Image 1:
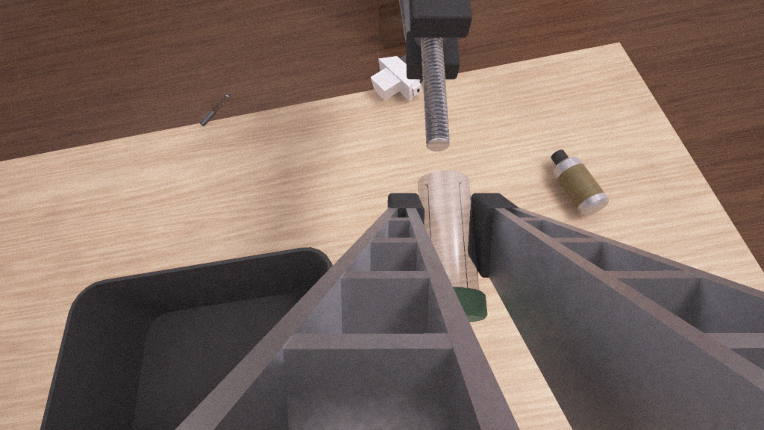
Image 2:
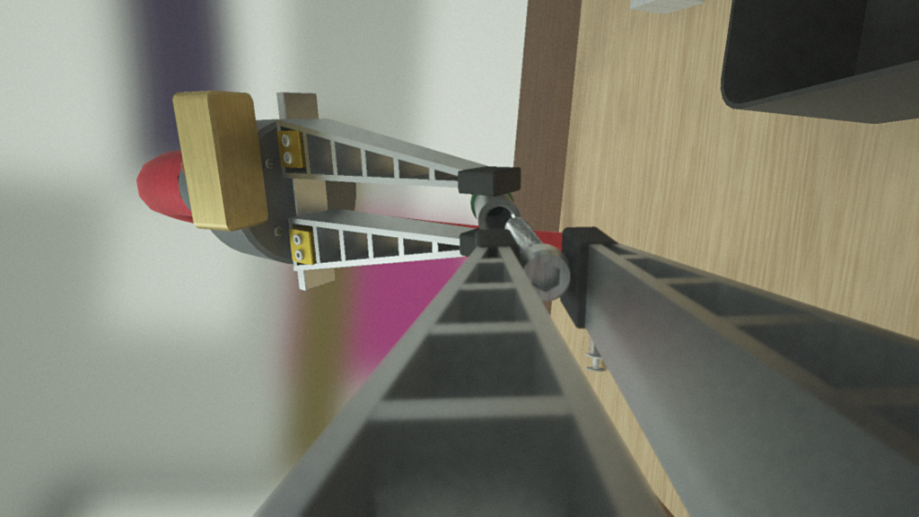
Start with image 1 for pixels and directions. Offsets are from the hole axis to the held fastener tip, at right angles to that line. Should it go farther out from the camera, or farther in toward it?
Farther in toward the camera, 4.3 mm.
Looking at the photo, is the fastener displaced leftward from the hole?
Yes
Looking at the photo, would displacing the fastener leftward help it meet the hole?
No
